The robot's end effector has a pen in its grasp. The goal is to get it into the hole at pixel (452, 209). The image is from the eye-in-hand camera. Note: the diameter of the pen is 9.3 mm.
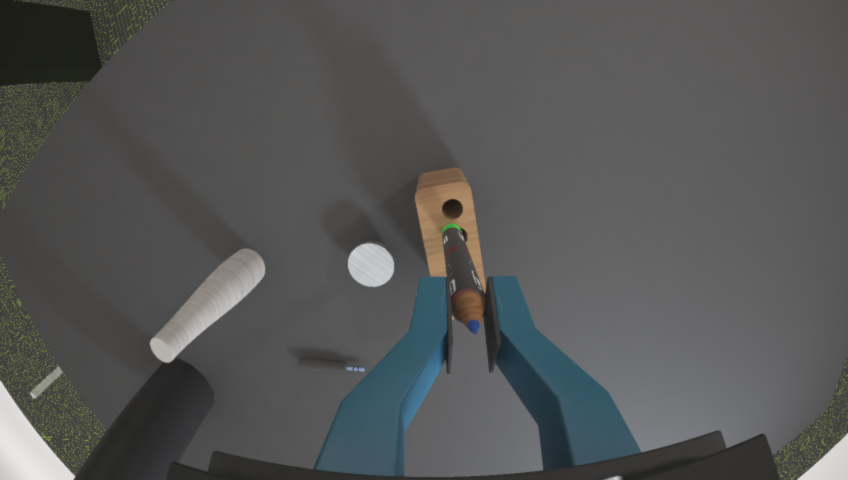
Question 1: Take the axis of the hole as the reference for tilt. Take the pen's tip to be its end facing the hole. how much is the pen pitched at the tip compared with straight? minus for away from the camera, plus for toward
-6.3°
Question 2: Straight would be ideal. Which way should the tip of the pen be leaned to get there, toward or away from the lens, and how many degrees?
Toward the lens, 6.3°
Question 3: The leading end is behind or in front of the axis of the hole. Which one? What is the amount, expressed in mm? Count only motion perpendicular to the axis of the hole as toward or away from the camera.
11 mm behind
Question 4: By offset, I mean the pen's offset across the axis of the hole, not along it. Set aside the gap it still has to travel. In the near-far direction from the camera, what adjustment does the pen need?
Move it nearer the camera.
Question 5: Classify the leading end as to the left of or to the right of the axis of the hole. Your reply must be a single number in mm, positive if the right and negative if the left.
-2
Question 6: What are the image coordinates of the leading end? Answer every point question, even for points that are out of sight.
[451, 232]
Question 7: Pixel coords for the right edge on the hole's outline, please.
[462, 207]
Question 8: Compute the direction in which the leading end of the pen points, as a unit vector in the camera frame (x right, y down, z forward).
[0.00, -0.21, 0.98]
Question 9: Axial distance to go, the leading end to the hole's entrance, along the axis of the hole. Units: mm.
Unclear from nearly end-on: roughly 0 to 12 mm. A side view would help.
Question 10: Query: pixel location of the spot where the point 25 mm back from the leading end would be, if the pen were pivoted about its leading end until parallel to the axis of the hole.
[454, 251]
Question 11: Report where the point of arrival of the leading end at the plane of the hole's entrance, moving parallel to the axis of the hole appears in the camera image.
[451, 232]
